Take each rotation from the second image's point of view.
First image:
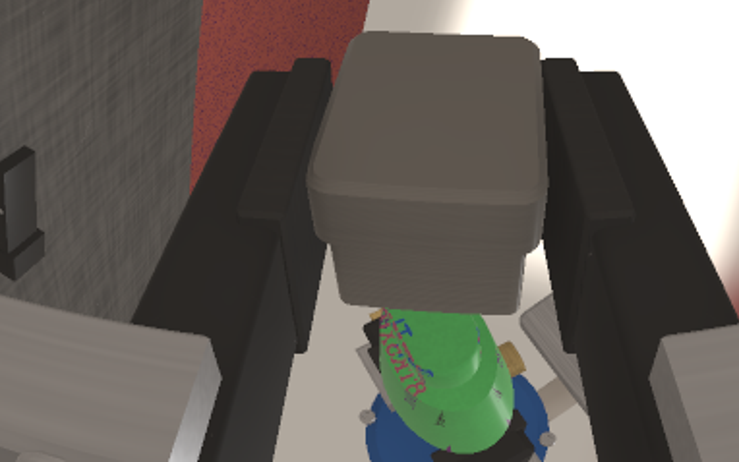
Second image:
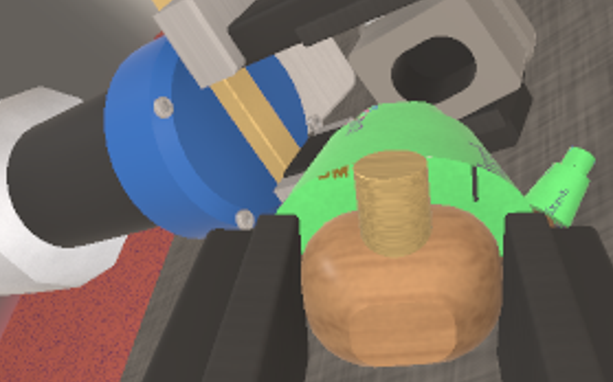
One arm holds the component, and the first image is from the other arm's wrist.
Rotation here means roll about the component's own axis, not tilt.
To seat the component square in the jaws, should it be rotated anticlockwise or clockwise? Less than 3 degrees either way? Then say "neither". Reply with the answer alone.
clockwise

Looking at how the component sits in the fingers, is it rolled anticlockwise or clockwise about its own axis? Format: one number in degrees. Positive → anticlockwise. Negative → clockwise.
4.2

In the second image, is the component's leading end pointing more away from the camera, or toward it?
away

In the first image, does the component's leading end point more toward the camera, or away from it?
toward
